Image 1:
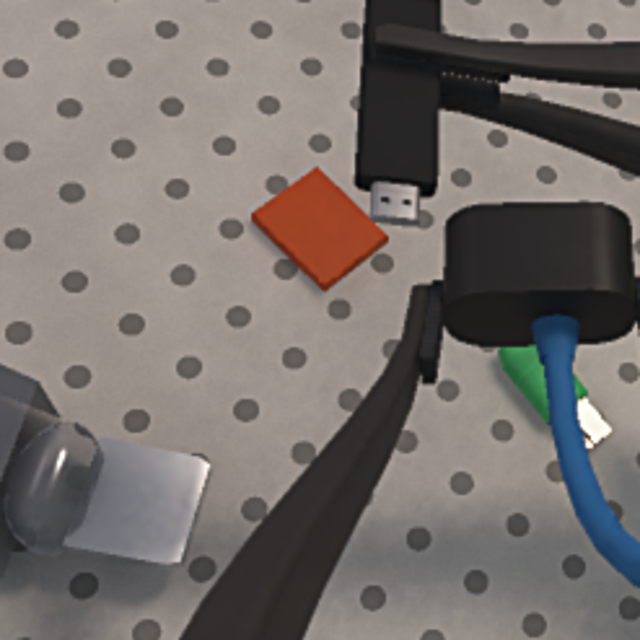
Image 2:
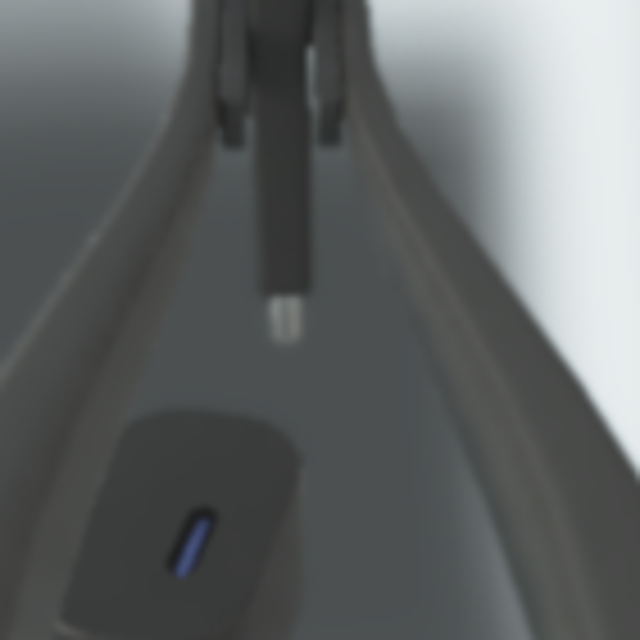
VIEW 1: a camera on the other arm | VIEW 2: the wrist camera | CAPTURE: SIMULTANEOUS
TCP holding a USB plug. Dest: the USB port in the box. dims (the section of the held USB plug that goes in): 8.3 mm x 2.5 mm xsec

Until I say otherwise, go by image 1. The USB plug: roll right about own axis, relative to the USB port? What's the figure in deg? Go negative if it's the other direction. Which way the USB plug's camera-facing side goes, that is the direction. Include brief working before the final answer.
Across its tip, its midline runs from (369, 219) to (419, 224)
Matched to the USB port, that would run from (370, 222) to (419, 221)
So it's rolled about 15° right
Answer: 15
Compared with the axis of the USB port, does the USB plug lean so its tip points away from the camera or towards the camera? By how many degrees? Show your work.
Tip at (394, 222)
30 mm back along its center line: (400, 79)
If it were straight, that would be at (400, 80)
The difference has a component of 0.7 px towards the camera
At about 3.66 px/mm, that's 0.7 / 3.66 = 0.2 mm
Its rear end leans asin(0.2 / 30) = 0° that way
Answer: 0 deg
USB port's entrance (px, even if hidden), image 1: (553, 240)
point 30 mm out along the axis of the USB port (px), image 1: (548, 96)
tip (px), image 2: (287, 317)
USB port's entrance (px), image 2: (192, 539)
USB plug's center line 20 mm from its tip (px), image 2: (283, 142)
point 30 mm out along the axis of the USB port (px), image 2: (178, 255)
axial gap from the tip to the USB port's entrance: 5.0 mm
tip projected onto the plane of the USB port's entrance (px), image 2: (288, 358)
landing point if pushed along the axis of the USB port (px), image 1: (393, 247)
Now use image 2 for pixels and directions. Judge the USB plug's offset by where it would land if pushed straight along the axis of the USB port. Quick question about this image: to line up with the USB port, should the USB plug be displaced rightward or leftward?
It should be displaced leftward.
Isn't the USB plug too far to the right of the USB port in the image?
Yes
